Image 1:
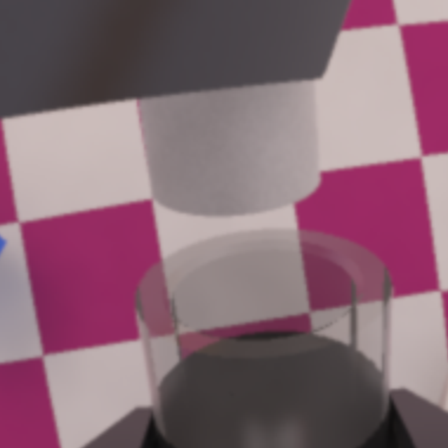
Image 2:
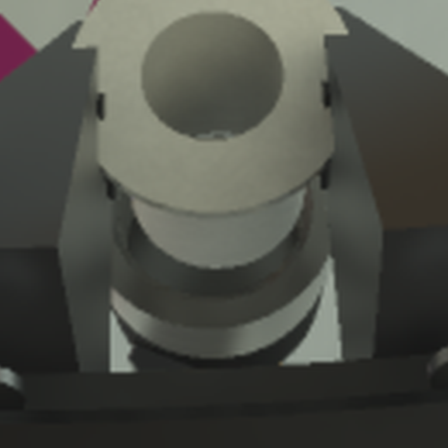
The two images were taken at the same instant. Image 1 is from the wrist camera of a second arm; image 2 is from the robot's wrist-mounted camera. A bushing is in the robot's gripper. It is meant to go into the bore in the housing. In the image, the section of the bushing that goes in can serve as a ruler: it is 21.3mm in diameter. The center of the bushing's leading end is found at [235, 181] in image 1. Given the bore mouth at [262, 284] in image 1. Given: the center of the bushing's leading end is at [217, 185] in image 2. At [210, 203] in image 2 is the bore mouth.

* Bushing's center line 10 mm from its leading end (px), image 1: [228, 105]
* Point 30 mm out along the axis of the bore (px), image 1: [245, 69]
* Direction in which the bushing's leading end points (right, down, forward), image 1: [0.10, 0.85, 0.52]
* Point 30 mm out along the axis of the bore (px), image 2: [204, 116]
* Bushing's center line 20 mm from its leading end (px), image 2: [214, 121]
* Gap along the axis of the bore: 16 mm
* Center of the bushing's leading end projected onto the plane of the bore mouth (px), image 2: [219, 226]
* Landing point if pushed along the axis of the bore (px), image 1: [245, 295]
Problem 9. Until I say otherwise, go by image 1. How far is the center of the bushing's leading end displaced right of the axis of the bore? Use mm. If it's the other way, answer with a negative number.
-3
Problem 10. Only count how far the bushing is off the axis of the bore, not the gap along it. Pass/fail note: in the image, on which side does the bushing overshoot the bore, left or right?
Left
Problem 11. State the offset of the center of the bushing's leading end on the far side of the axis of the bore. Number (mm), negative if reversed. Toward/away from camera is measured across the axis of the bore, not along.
-3
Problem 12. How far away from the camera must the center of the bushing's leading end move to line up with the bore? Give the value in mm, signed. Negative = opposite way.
3
